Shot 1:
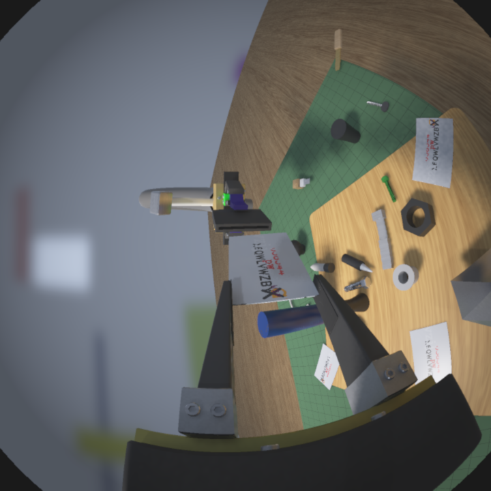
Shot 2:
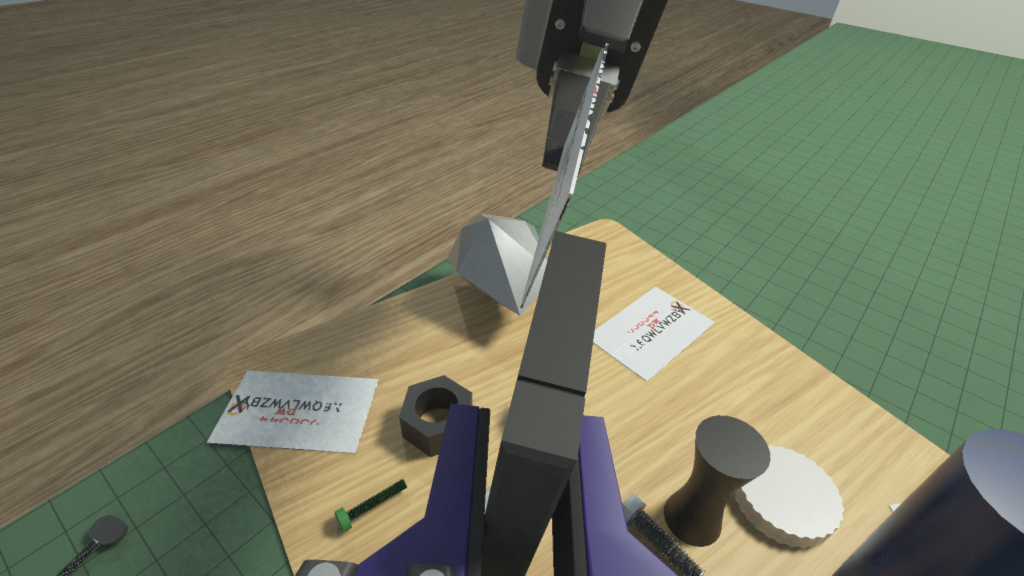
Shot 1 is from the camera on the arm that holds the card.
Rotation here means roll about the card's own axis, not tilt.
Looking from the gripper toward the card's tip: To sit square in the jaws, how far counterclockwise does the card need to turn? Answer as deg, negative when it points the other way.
-3
